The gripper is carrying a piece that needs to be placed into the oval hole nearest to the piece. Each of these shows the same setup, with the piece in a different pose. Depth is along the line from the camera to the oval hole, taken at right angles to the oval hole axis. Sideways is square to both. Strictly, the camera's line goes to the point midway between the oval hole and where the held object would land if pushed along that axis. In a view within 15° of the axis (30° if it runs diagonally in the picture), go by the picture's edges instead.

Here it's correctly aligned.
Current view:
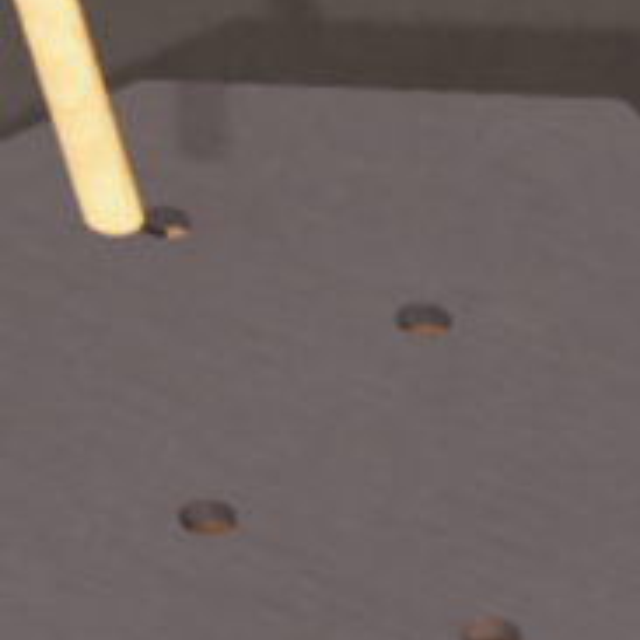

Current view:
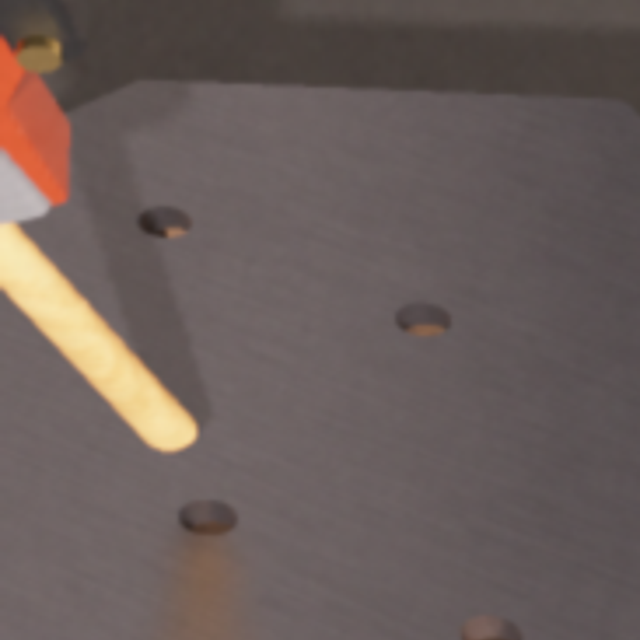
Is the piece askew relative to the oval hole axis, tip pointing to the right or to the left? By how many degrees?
Right, 16 degrees
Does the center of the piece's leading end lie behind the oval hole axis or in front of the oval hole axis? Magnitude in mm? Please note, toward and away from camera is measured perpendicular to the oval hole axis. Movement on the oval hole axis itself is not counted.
Behind, 7.8 mm
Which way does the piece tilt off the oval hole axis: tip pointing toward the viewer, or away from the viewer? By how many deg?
Away, 14 degrees
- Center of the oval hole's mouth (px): [207, 517]
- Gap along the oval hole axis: 8.6 mm

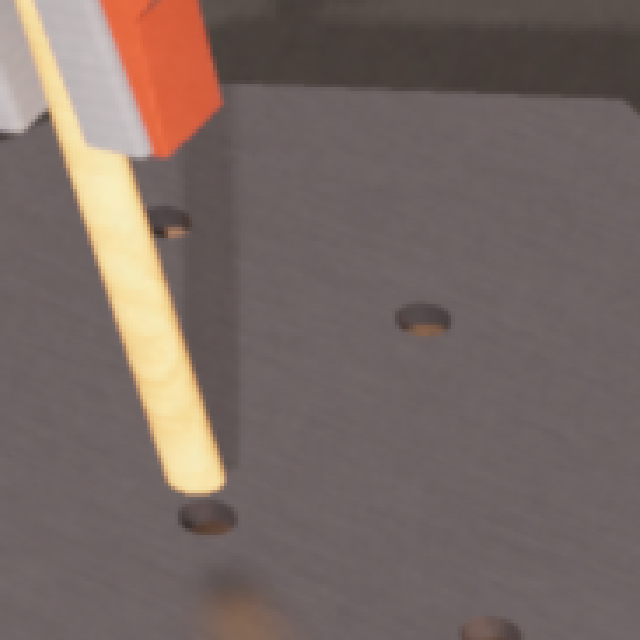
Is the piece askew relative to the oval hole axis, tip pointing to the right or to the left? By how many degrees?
0 degrees
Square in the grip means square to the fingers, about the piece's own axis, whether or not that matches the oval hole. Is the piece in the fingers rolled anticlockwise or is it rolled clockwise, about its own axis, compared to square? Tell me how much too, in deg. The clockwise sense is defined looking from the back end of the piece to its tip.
0 degrees
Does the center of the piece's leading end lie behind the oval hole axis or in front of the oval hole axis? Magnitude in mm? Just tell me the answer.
In front, 3.0 mm
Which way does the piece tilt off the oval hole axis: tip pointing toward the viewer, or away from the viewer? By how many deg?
0 degrees
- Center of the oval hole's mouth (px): [207, 517]
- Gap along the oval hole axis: 9.1 mm

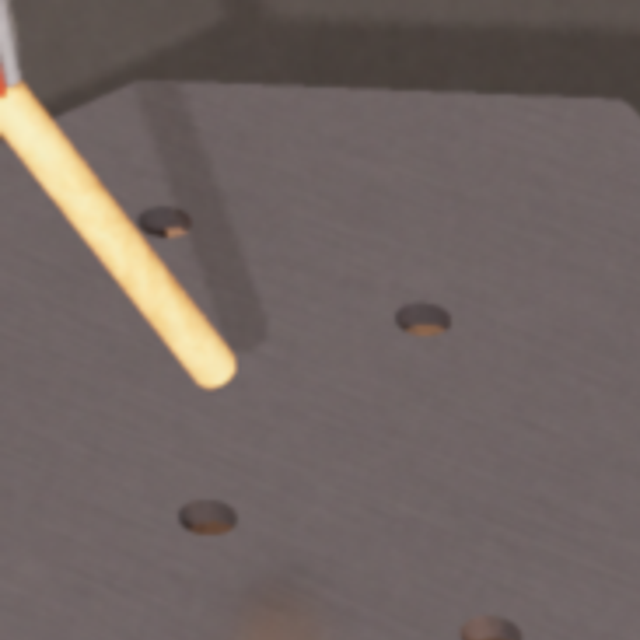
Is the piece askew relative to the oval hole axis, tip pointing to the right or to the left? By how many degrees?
Right, 18 degrees
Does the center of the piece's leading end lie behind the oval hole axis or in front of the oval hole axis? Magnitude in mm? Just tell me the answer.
Behind, 3.6 mm
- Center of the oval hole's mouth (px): [207, 517]
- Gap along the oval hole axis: 19.4 mm

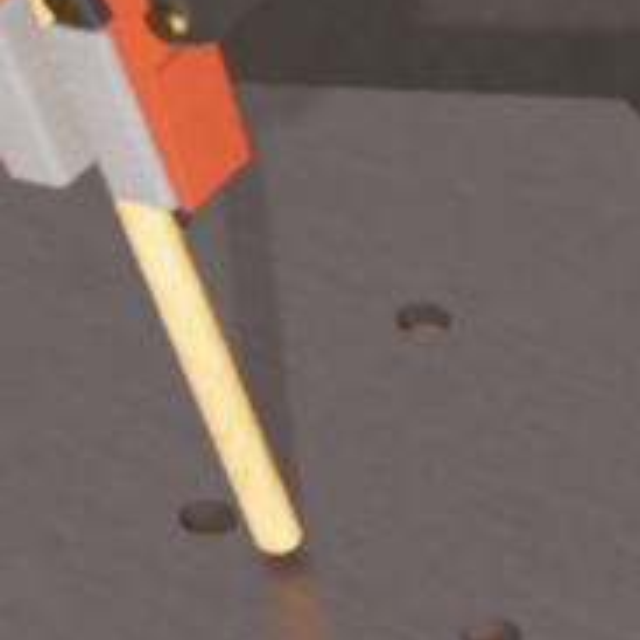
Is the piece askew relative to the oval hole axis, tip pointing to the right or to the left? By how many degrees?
Right, 5 degrees
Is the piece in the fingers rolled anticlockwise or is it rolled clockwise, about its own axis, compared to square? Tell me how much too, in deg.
Clockwise, 28 degrees
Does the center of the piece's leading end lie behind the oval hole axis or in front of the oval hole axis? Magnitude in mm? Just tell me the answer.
In front, 9.1 mm
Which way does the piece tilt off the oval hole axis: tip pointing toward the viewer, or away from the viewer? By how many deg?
Toward, 5 degrees
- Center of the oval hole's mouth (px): [207, 517]
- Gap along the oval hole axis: 1.9 mm

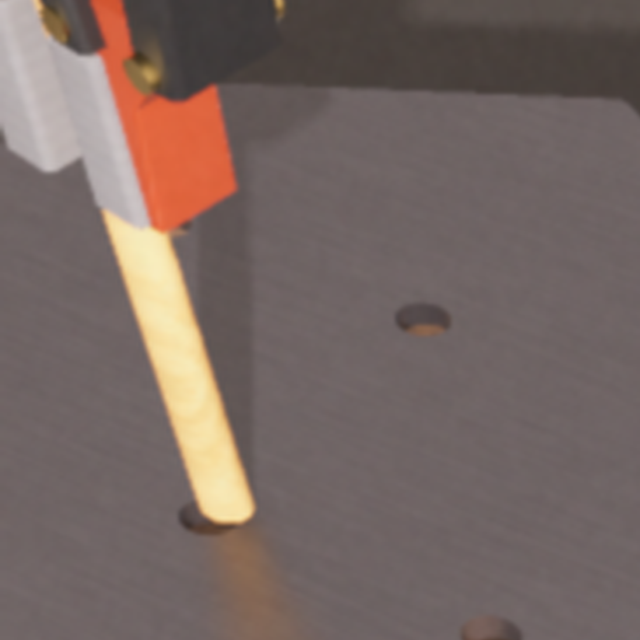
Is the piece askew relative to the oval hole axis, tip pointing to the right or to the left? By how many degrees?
Right, 1 degree
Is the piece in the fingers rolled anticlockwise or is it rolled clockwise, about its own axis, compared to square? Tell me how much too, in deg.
Anticlockwise, 9 degrees
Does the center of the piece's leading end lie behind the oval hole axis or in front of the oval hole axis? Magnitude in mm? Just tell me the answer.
Behind, 0.3 mm
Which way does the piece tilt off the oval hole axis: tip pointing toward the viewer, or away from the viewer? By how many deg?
Away, 3 degrees
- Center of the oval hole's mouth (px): [207, 517]
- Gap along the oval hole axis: 0.8 mm

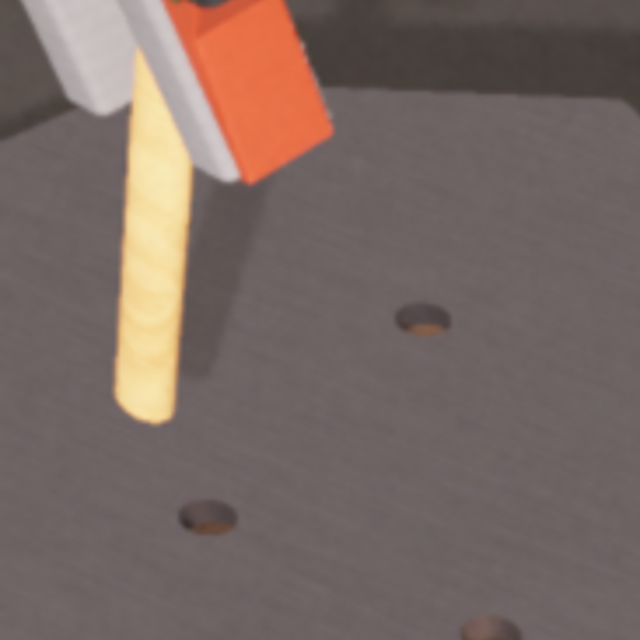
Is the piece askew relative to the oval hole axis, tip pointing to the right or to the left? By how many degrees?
Left, 12 degrees
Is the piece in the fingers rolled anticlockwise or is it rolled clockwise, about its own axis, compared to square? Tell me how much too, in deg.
Anticlockwise, 17 degrees
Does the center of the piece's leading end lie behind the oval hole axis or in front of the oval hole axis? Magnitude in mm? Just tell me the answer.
In front, 2.8 mm
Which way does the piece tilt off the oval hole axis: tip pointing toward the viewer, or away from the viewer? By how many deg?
Away, 17 degrees
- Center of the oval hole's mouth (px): [207, 517]
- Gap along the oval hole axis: 22.8 mm

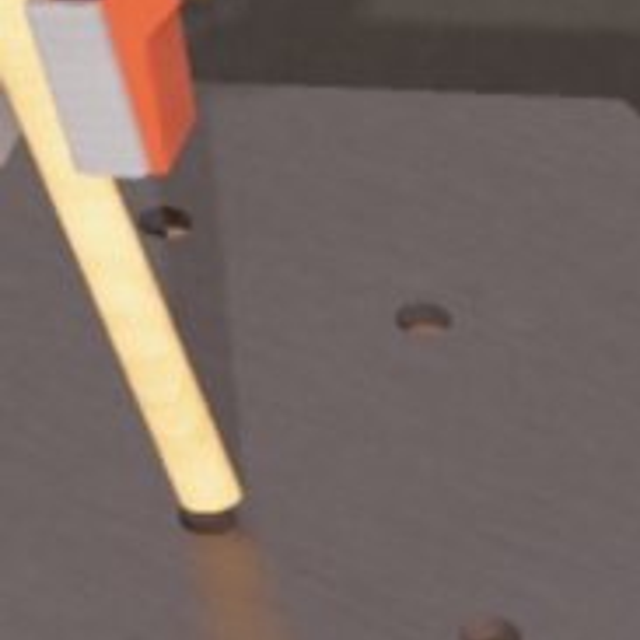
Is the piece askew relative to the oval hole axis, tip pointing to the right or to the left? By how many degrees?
Right, 4 degrees
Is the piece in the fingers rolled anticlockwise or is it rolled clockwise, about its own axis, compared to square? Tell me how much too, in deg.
0 degrees
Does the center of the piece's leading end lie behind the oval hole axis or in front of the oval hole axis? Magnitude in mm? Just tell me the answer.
Behind, 0.8 mm
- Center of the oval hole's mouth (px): [207, 517]
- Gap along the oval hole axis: 2.3 mm
